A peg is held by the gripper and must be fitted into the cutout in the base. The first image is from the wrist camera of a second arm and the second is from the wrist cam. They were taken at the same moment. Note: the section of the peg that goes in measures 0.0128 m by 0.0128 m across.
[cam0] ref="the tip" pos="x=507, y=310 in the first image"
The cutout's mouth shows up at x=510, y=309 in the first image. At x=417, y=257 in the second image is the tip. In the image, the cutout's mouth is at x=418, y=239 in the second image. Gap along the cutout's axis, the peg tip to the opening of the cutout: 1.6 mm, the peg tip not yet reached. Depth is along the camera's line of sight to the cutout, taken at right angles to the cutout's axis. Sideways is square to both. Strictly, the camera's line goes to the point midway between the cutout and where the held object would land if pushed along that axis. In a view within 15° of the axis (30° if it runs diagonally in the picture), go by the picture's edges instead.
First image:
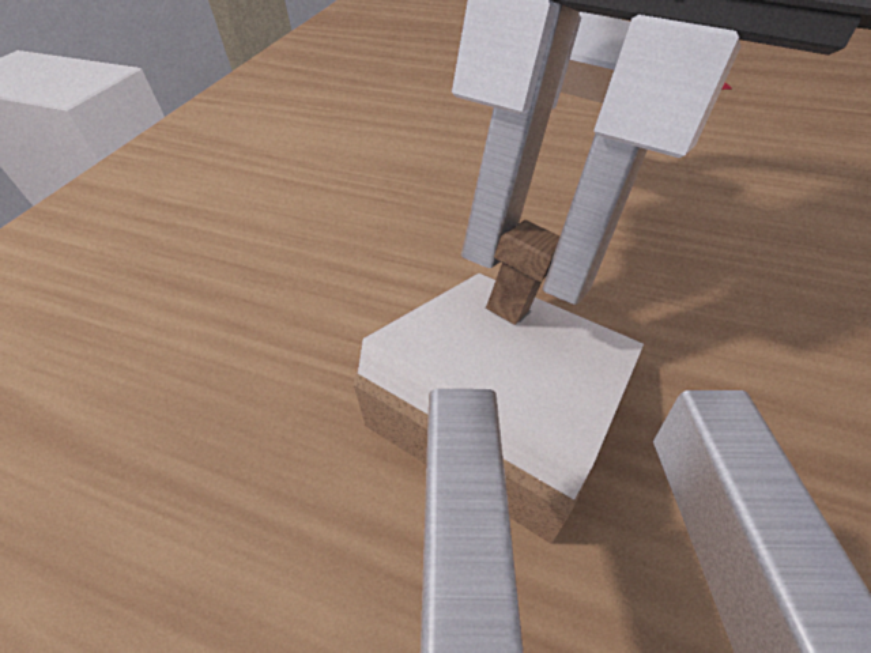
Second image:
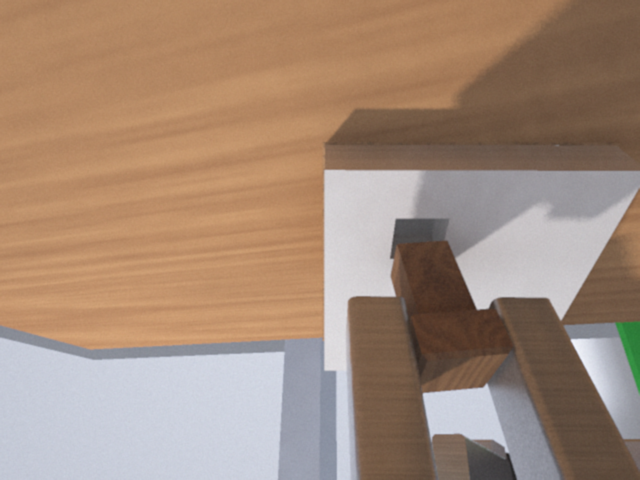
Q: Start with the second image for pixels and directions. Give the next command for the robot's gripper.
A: Swing the peg's tail end 3 deg left and 10 deg towards the camera, pivoting on its tip. Move the peg 1.5 mm right and 4.6 mm towards the camera. Then push it straight in.
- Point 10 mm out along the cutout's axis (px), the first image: x=518, y=286
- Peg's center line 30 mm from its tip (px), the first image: x=535, y=241
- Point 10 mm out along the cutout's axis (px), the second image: x=426, y=266
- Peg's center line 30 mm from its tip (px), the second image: x=454, y=367
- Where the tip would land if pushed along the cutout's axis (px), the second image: x=416, y=253
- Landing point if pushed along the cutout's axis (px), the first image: x=505, y=313
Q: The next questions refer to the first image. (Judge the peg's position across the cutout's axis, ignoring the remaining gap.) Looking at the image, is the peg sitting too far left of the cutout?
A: Yes
